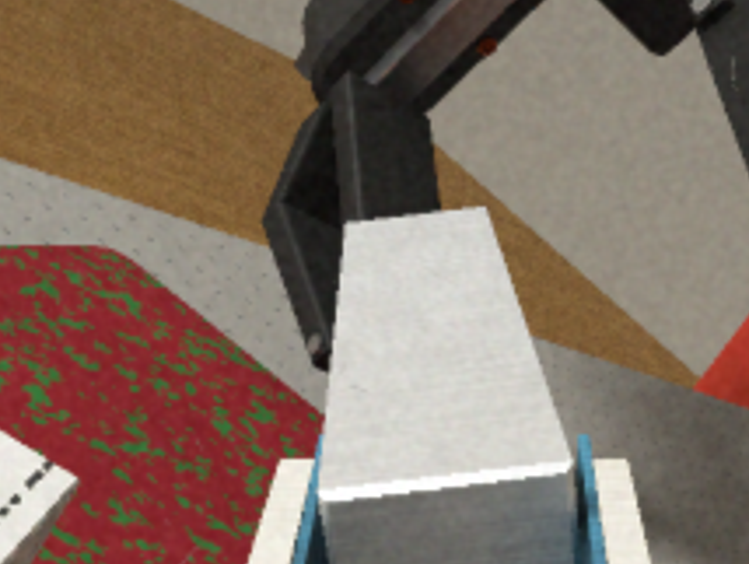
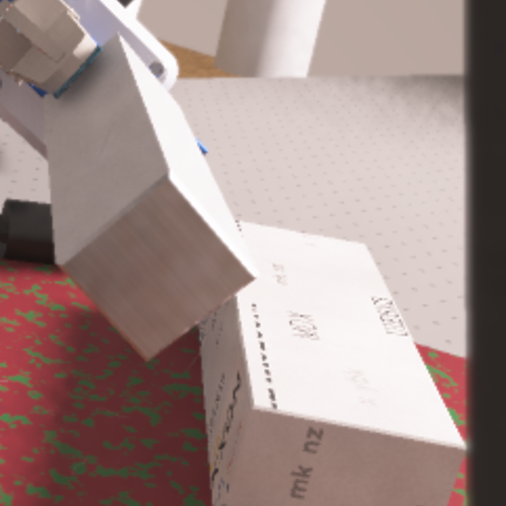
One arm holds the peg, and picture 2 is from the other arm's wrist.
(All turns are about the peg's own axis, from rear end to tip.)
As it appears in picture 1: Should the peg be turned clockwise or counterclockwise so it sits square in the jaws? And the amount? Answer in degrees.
6.0° clockwise
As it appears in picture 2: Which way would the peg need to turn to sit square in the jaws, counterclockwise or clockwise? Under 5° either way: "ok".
counterclockwise
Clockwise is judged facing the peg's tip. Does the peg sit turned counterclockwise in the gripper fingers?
no
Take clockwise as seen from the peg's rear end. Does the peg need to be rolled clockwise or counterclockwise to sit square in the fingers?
clockwise
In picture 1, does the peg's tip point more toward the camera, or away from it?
away
